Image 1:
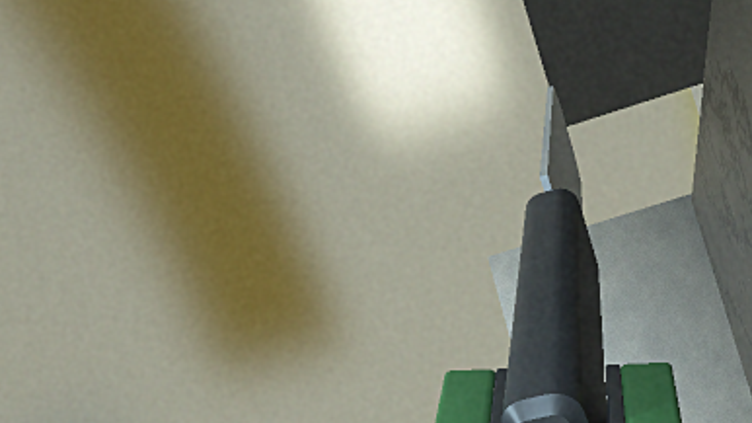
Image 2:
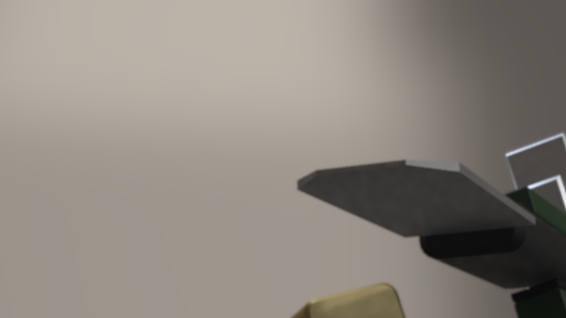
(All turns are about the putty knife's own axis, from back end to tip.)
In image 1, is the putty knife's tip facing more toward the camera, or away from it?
Away

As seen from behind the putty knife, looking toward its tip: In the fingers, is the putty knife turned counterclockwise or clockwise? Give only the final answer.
Counterclockwise

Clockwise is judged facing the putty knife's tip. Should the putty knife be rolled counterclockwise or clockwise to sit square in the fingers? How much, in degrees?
14° counterclockwise

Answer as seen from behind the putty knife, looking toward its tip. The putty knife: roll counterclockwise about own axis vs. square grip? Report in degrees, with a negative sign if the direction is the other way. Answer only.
14
